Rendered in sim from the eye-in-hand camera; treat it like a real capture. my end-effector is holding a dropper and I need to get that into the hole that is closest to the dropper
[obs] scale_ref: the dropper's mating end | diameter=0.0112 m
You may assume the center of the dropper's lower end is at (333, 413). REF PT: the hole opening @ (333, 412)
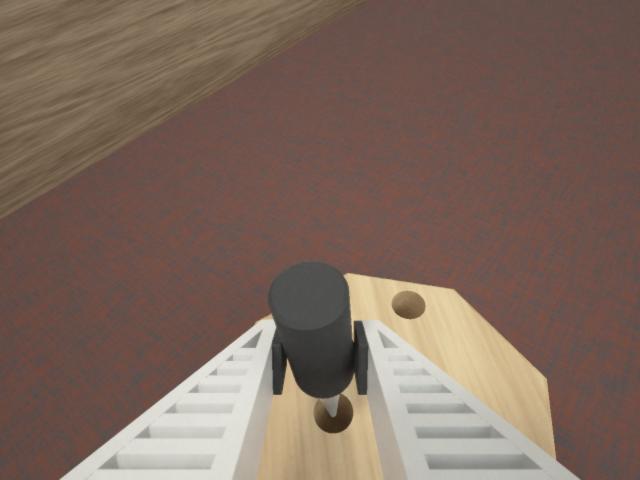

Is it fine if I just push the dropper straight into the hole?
Yes. It's lined up and straight, so guide it straight in.
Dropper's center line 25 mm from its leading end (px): (327, 386)
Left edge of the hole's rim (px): (313, 416)
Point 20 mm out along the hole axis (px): (328, 390)
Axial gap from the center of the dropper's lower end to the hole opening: 0.2 mm
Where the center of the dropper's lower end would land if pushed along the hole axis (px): (333, 413)
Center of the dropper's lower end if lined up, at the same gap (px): (333, 412)
